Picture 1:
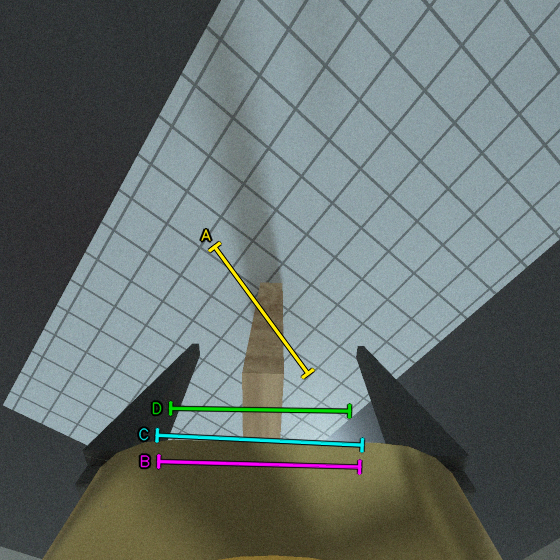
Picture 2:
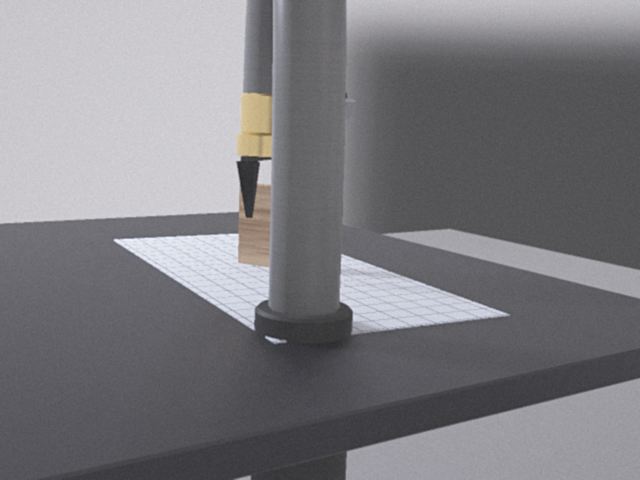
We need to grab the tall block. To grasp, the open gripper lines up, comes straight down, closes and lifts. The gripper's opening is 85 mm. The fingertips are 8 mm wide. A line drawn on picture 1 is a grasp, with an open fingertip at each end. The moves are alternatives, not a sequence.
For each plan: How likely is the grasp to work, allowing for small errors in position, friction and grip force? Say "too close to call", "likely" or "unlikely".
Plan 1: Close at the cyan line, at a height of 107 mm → unlikely
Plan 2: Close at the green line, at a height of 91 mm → likely
